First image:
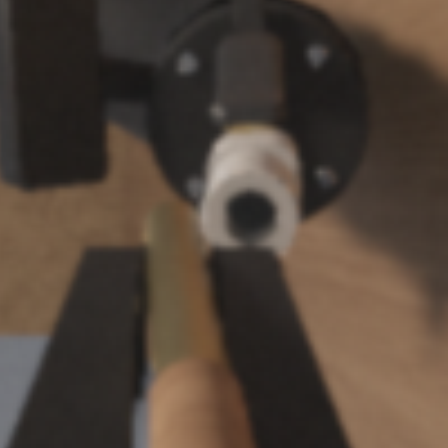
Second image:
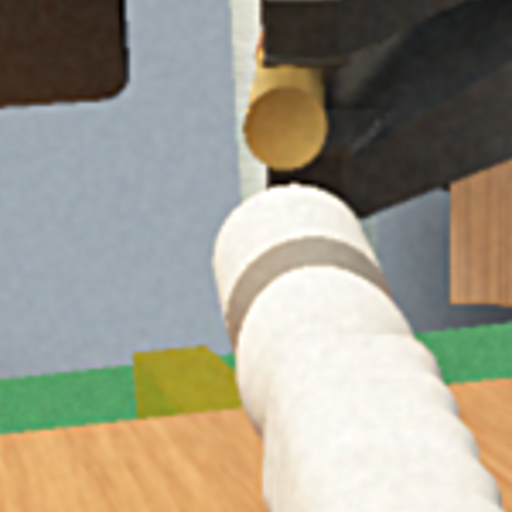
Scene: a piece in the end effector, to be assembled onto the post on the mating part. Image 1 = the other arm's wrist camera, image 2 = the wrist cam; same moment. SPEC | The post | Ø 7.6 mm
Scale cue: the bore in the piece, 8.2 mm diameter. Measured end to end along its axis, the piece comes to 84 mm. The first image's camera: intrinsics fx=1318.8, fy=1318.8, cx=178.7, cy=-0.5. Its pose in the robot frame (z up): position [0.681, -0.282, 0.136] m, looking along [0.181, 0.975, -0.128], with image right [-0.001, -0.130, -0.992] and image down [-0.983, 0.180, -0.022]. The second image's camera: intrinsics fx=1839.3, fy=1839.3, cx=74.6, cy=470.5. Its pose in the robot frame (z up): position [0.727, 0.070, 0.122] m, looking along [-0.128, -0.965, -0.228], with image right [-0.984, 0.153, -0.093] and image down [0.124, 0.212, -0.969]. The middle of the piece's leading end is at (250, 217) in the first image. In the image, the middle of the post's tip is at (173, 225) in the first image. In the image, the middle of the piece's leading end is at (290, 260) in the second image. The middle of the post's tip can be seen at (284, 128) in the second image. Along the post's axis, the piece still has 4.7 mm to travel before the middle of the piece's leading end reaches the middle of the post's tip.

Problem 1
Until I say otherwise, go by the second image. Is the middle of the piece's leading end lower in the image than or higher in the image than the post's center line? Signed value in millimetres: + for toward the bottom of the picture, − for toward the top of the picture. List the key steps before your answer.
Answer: Leading end at (290, 260), post at (284, 128)
Gap along the axis ≈ 4.7 mm
Pushed straight on, it lands at (290, 249)
Its miss has a component of 120.7 px toward the bottom of the picture
Scale that way ≈ 10.76 px/mm
Offset = 120.7 / 10.76 = 11.2 mm
So: 11.2

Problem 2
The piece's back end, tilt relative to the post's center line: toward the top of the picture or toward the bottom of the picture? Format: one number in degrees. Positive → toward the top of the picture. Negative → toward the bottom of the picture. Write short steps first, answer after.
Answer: Leading end at (290, 260)
50 mm back along its center line: (370, 494)
If it were straight, that would be at (282, 422)
The difference has a component of 71.1 px toward the bottom of the picture
At about 14.39 px/mm, that's 71.1 / 14.39 = 4.9 mm
Its back end leans asin(4.9 / 50) = 6° that way, so its leading end points toward the top of the picture
So: -6

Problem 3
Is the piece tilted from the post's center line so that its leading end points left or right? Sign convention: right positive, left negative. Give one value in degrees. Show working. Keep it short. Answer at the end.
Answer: Leading end at (290, 260)
50 mm back along its center line: (370, 494)
If it were straight, that would be at (282, 422)
The difference has a component of 90.7 px right
At about 15.29 px/mm, that's 90.7 / 15.29 = 5.9 mm
Its back end leans asin(5.9 / 50) = 7° that way, so its leading end points left
So: -7
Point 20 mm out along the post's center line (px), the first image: (168, 190)
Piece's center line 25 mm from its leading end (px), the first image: (252, 194)
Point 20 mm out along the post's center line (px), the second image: (281, 164)
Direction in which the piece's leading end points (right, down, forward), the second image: [0.00, -0.42, 0.91]
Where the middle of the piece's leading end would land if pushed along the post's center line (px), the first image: (253, 226)

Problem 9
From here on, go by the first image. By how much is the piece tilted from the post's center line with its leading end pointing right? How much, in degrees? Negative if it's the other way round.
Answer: -4
